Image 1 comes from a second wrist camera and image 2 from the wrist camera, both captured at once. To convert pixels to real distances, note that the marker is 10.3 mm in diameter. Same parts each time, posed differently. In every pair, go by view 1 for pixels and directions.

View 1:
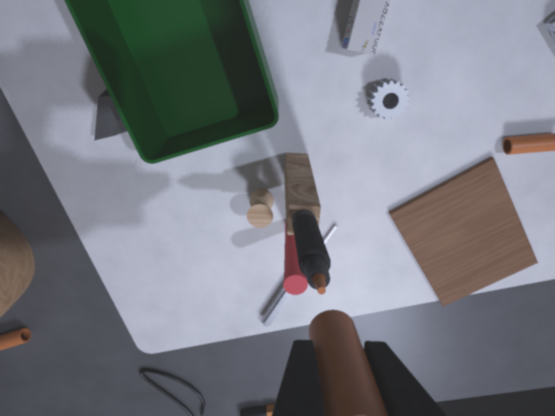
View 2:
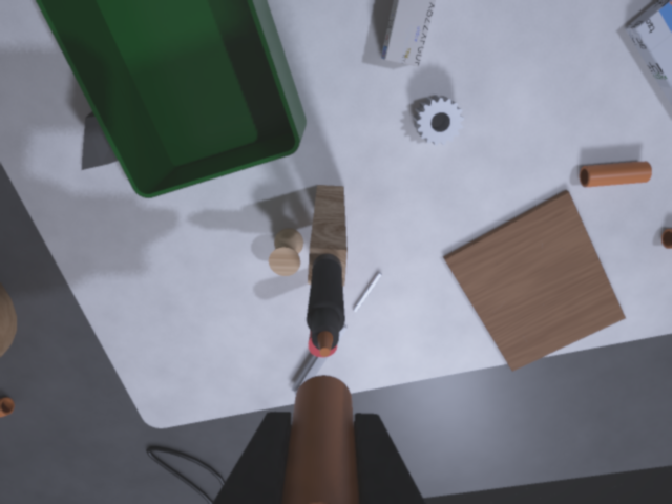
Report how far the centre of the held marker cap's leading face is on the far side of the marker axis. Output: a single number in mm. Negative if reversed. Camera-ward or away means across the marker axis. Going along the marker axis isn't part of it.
0
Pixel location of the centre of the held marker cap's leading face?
(331, 329)
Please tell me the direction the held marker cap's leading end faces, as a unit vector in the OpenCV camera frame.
[-0.02, -0.25, 0.97]

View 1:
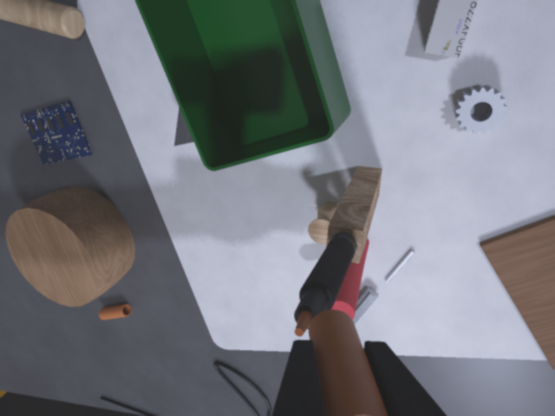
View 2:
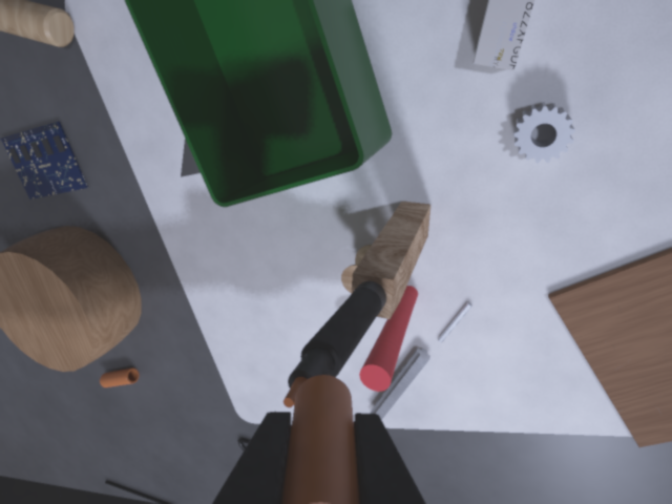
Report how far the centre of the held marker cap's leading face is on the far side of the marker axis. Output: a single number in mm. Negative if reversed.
-8
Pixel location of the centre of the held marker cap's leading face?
(331, 329)
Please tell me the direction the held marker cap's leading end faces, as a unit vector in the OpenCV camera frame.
[-0.02, -0.25, 0.97]

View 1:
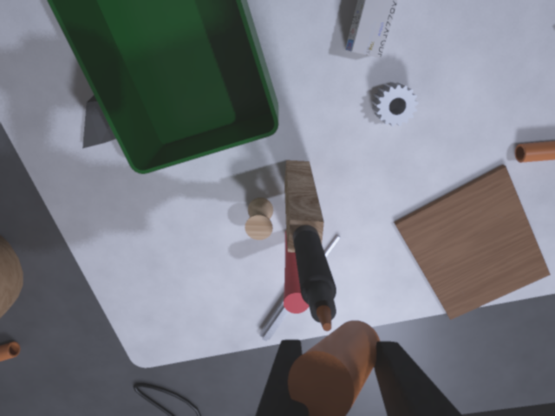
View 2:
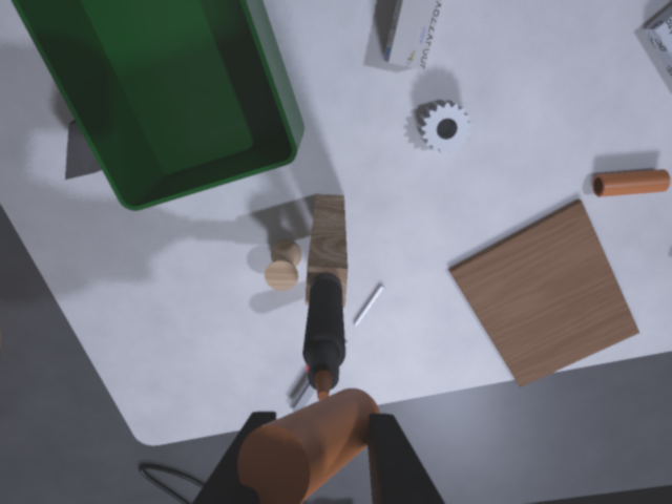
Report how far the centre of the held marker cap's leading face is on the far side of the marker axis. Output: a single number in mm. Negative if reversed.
3
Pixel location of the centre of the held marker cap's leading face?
(357, 344)
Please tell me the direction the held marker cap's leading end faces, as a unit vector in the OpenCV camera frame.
[0.38, 0.12, 0.92]

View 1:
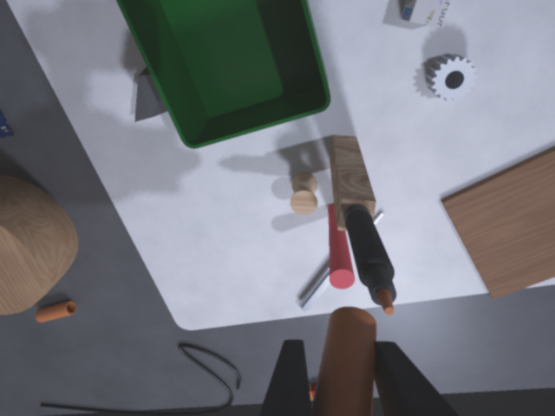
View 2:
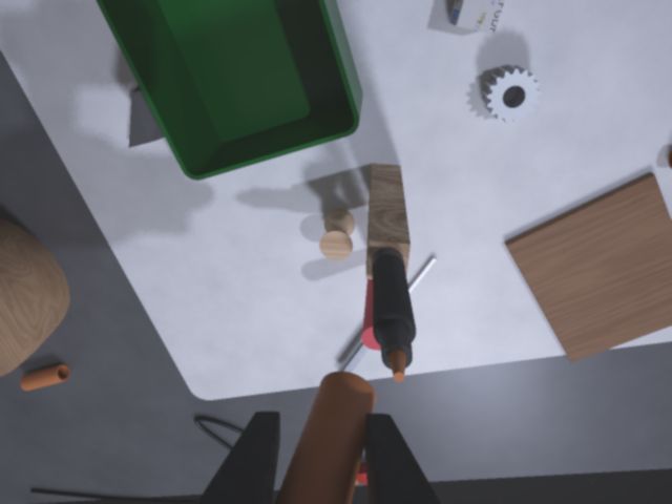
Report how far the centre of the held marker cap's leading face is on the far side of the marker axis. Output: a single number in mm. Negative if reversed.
-7
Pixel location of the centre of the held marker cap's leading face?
(352, 322)
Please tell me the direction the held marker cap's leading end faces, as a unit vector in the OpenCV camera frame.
[0.25, -0.50, 0.83]

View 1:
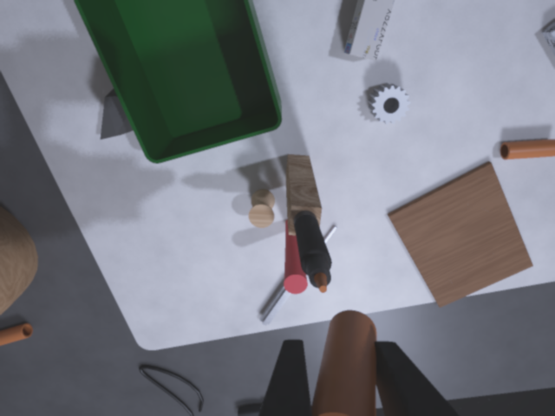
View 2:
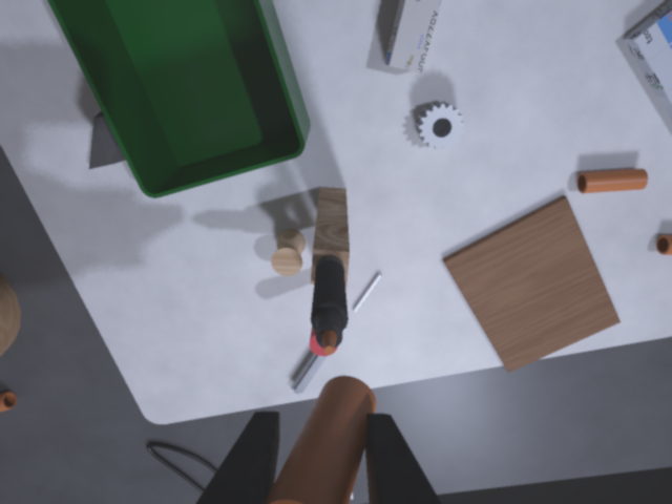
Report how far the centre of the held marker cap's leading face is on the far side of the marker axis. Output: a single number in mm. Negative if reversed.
-1
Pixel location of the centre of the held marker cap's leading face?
(352, 330)
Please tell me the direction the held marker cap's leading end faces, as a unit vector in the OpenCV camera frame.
[0.24, -0.26, 0.94]

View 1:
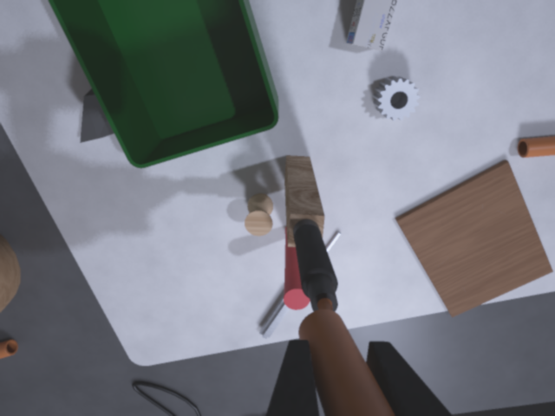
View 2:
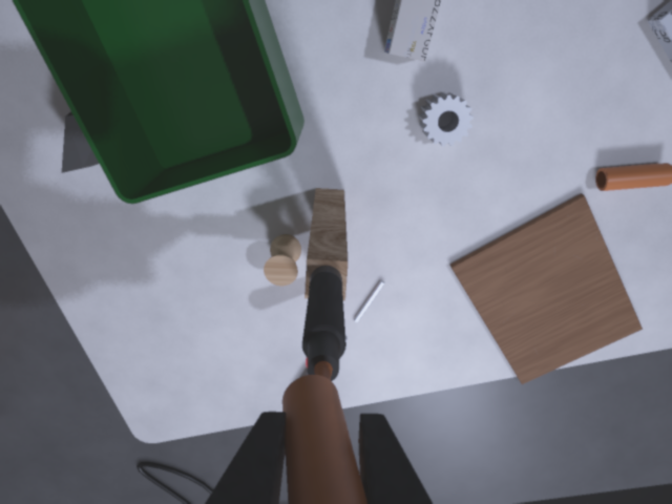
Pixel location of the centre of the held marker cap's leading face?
(321, 329)
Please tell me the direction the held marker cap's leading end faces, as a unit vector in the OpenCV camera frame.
[-0.16, -0.27, 0.95]
